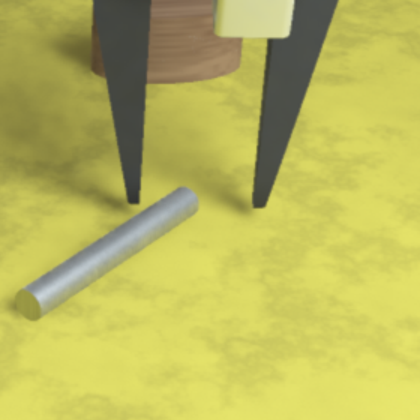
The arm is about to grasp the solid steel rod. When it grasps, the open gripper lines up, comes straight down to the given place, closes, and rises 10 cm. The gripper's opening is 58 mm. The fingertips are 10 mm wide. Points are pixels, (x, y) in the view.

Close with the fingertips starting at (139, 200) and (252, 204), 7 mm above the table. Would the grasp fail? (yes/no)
yes
